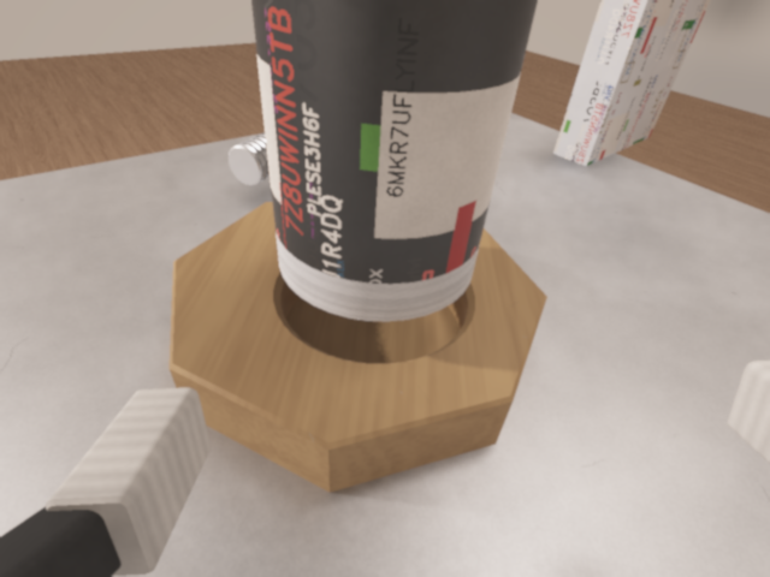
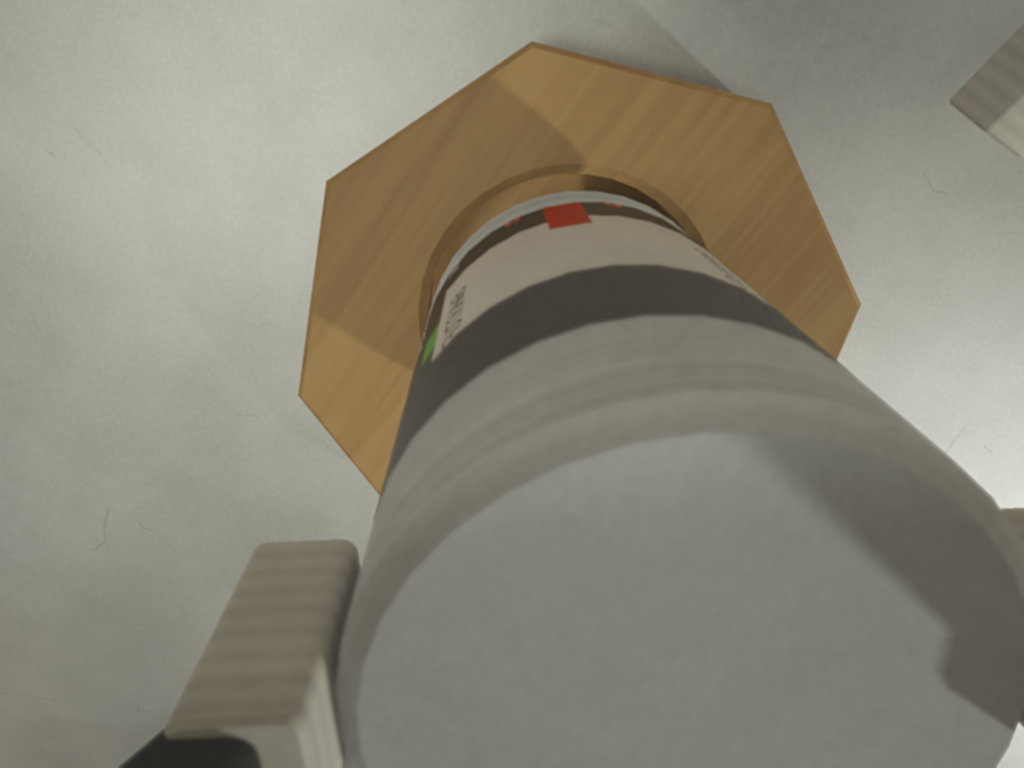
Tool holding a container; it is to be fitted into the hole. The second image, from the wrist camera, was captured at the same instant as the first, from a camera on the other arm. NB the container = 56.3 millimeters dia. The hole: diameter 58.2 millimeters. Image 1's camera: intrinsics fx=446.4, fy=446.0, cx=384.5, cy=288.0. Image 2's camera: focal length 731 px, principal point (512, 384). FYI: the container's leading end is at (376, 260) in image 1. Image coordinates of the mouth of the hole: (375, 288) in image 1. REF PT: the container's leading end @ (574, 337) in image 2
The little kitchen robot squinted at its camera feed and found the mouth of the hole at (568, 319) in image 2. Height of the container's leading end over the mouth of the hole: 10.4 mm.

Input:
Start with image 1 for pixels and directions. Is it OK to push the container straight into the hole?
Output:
Yes. It's lined up and straight, so slide it straight in.
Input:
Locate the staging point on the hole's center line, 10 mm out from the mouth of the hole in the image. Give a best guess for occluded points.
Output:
(377, 262)
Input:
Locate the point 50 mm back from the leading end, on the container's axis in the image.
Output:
(388, 81)
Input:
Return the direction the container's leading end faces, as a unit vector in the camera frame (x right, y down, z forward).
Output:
[-0.07, 0.77, 0.63]
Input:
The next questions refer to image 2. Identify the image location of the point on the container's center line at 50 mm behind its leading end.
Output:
(612, 464)
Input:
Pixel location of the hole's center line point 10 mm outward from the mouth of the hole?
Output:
(573, 335)
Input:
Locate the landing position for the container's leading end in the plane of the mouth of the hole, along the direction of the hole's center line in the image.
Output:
(569, 320)
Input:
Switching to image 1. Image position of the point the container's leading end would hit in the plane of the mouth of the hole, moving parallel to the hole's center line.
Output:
(374, 287)
